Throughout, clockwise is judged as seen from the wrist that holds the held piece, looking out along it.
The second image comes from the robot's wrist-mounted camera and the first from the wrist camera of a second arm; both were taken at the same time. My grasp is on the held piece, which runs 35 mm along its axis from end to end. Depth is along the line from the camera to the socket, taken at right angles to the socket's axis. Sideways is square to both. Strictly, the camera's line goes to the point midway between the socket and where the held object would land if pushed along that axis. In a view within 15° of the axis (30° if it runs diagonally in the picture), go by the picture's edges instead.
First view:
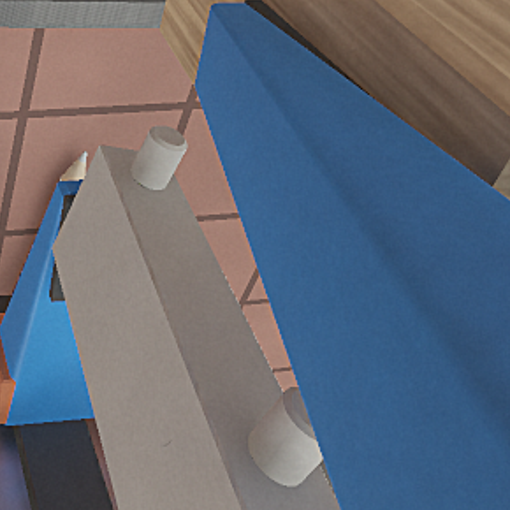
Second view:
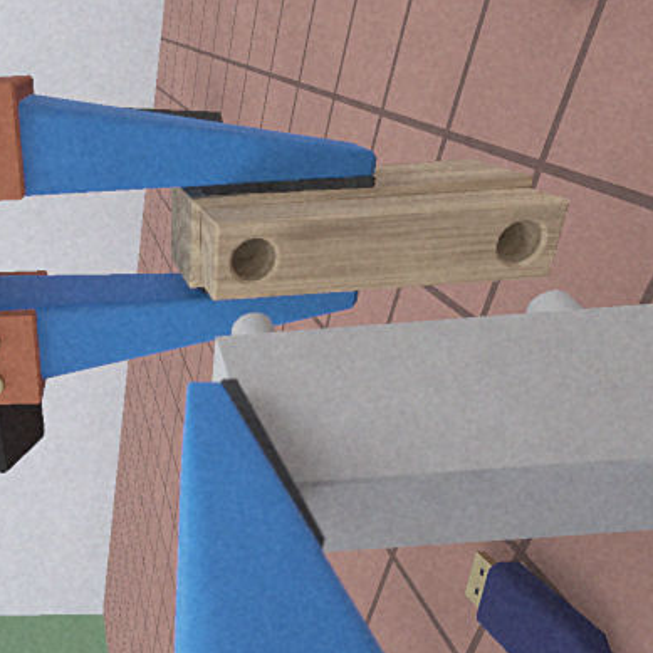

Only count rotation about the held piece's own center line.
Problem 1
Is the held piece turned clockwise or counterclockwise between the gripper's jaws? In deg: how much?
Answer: 4° counterclockwise
